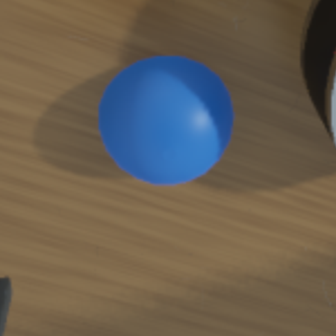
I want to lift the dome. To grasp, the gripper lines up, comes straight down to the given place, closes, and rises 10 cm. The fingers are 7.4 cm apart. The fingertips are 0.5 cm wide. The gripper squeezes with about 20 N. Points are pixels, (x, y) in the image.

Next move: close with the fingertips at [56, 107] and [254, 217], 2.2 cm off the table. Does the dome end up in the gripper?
No
